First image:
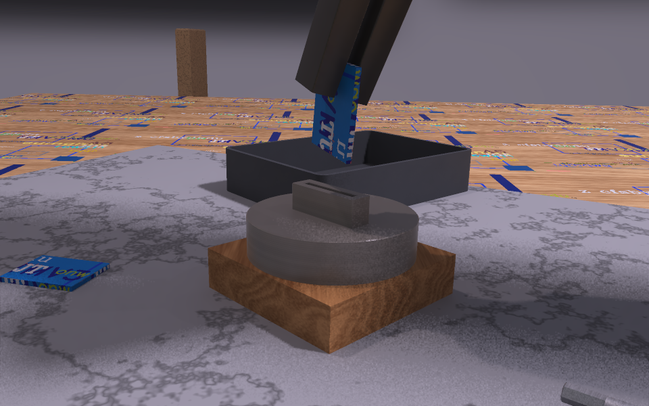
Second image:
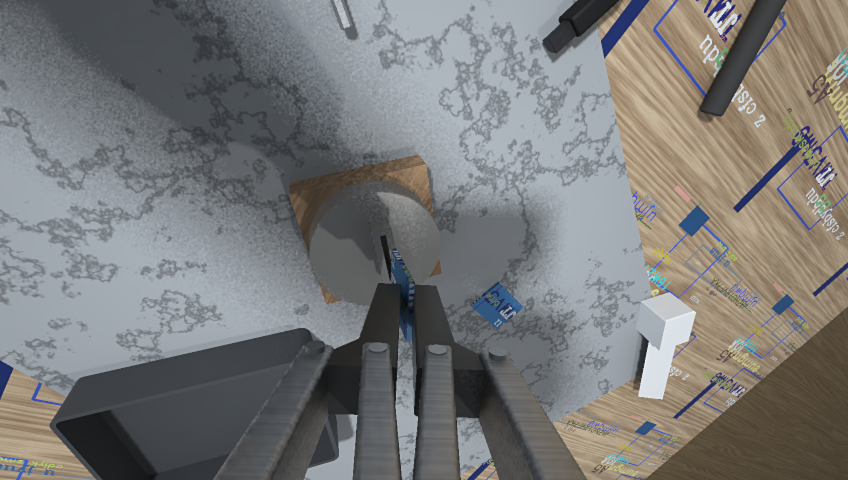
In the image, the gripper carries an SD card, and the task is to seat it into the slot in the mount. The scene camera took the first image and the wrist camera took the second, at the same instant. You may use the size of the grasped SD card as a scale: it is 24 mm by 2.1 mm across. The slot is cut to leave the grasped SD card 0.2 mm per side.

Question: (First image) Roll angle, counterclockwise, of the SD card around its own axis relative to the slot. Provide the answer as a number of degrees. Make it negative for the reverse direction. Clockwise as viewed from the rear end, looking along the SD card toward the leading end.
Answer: -14
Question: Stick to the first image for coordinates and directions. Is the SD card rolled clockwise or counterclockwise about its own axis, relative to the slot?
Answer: clockwise
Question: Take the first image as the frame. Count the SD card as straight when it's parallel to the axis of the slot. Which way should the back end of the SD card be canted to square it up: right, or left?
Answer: It should be canted left.
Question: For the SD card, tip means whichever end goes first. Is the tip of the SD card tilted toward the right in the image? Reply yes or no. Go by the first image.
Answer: no
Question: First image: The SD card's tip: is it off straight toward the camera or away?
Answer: Away, by 7°.
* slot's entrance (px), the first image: (329, 189)
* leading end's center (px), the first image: (330, 152)
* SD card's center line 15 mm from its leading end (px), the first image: (334, 110)
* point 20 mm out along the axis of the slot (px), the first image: (331, 133)
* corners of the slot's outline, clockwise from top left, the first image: (304, 183), (309, 182), (357, 195), (352, 196)
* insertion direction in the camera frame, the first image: [-0.02, 0.96, 0.28]
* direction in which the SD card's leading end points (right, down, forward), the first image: [-0.09, 0.92, 0.39]
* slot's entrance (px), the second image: (387, 258)
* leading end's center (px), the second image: (393, 274)
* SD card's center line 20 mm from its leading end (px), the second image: (403, 296)
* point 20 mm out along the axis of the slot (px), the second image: (396, 283)
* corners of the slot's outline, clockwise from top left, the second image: (379, 236), (385, 235), (395, 279), (389, 280)
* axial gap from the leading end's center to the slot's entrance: 13 mm
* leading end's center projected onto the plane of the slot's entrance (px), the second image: (387, 258)
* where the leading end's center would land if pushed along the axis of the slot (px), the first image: (329, 189)
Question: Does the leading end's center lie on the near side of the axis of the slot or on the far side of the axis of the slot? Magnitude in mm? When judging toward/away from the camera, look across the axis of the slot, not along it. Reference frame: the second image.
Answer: 0 mm
